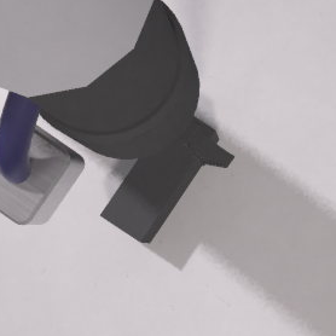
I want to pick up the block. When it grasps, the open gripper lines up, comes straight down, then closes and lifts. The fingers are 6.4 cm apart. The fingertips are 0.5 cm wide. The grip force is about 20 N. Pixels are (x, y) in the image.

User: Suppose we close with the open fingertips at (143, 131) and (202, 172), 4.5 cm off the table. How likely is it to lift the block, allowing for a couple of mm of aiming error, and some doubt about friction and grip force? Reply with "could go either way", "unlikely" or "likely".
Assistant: could go either way
